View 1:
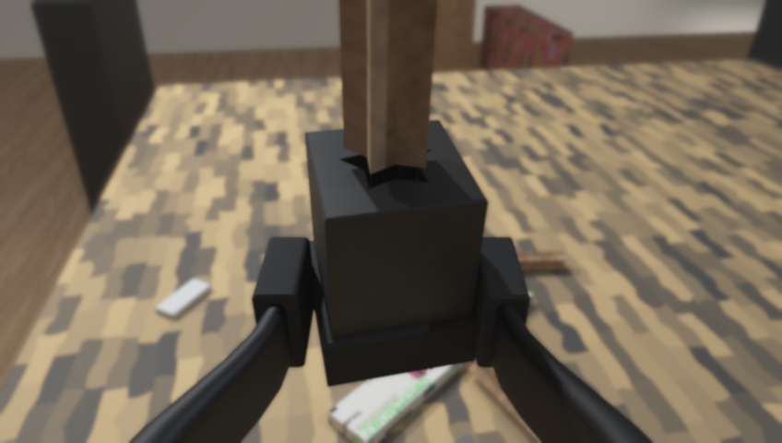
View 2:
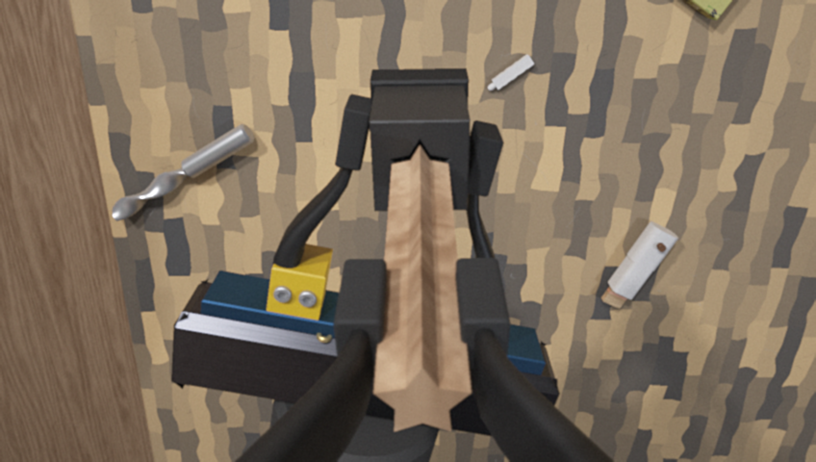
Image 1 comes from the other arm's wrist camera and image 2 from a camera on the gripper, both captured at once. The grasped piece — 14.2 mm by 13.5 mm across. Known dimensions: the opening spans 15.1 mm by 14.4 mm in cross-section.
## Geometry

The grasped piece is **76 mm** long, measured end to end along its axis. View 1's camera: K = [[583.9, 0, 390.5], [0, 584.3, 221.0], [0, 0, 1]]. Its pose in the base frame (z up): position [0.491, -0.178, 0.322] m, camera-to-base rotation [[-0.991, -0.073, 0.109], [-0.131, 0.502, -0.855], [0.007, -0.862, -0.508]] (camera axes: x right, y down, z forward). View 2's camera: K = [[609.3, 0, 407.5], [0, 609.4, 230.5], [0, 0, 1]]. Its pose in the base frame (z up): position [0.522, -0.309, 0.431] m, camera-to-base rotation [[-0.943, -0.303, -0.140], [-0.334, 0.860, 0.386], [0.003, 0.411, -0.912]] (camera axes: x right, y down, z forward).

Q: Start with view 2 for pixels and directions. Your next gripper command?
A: It's lined up and straight, so slide it straight in.
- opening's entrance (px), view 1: [389, 162]
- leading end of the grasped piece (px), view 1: [389, 150]
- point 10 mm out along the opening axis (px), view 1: [390, 107]
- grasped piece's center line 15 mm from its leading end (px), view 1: [391, 61]
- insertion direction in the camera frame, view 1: [-0.02, 0.78, 0.62]
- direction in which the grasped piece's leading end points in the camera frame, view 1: [-0.02, 0.78, 0.62]
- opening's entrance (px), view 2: [420, 168]
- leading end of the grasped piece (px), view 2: [420, 172]
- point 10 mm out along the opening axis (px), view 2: [420, 186]
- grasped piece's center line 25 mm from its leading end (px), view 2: [420, 223]
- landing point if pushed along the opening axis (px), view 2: [420, 168]
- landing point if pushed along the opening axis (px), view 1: [389, 162]
